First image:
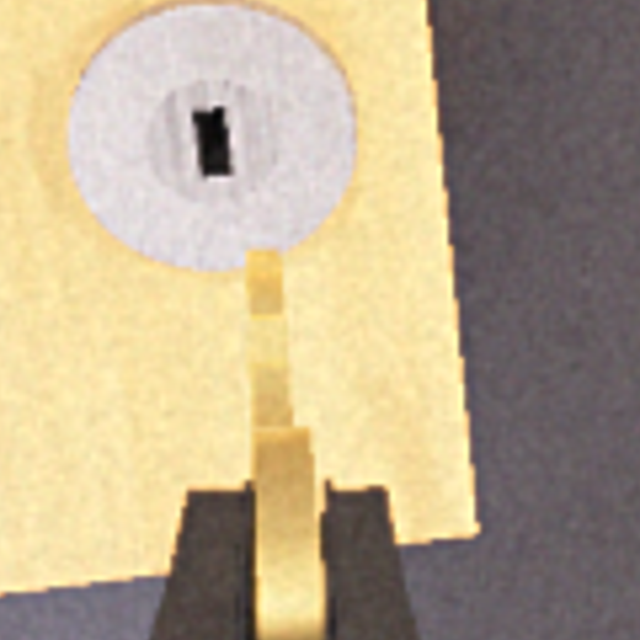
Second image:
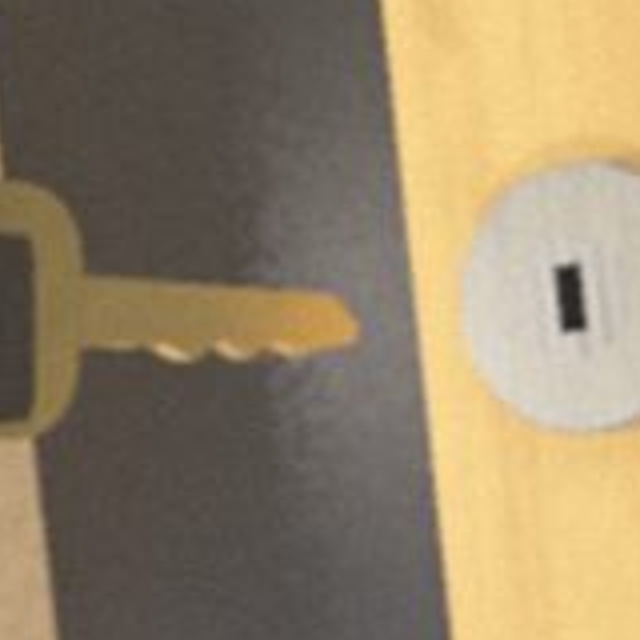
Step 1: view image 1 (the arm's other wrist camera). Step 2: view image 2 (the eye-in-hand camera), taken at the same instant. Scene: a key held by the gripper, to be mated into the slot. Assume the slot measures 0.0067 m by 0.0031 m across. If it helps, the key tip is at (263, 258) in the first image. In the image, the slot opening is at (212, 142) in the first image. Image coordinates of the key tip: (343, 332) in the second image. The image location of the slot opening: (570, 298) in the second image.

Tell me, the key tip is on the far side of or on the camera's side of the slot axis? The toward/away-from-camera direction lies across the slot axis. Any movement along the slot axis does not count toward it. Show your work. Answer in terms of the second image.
The second image: tip at (343, 332), slot at (570, 298)
The first image: tip at (263, 258), slot at (212, 142)
Let g be the gap along the axis, d the offset away from the second image's camera, and s the offset downward in the second image
s ≈ 2.4 mm
In the second image it looks 18.9 mm out along the axis: 0.54 g + 0.84 d - 0.01 s = 18.9
In the first image it looks 4.9 mm across the axis (right is positive): 0.99 d - 0.12 s = 4.9
Solving: g = 26.9 mm, d = 5.2 mm
Answer: far side
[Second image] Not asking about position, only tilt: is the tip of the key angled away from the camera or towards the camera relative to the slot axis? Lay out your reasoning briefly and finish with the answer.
Tip at (343, 332)
30 mm back along its center line: (77, 316)
If it were straight, that would be at (90, 344)
The difference has a component of 13.5 px away from the camera
At about 8.46 px/mm, that's 13.5 / 8.46 = 1.6 mm
Its back end leans asin(1.6 / 30) = 3° that way, so its tip points towards the camera
Answer: towards
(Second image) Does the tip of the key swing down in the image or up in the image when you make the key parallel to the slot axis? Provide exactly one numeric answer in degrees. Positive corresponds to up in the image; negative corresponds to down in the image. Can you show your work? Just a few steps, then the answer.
Tip at (343, 332)
30 mm back along its center line: (77, 316)
If it were straight, that would be at (90, 344)
The difference has a component of 28.6 px up in the image
At about 12.79 px/mm, that's 28.6 / 12.79 = 2.2 mm
Its back end leans asin(2.2 / 30) = 4° that way, so its tip points down in the image
Answer: 4
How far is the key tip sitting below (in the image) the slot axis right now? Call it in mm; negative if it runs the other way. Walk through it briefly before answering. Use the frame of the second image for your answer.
Tip at (343, 332), slot at (570, 298)
Gap along the axis ≈ 27.1 mm
Pushed straight in, it lands at (523, 324)
Its miss has a component of 24.3 px down in the image
Scale that way ≈ 10.25 px/mm
Offset = 24.3 / 10.25 = 2.4 mm
Answer: 2.4
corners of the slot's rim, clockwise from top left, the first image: (191, 110), (225, 106), (234, 174), (200, 178)
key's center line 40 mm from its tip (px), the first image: (281, 610)
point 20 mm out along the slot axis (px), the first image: (200, 245)
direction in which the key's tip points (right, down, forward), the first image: [-0.15, -0.33, 0.93]
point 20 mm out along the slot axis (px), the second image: (442, 302)
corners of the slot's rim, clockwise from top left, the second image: (552, 266), (581, 261), (589, 330), (560, 334)
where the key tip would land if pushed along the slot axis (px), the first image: (271, 117)
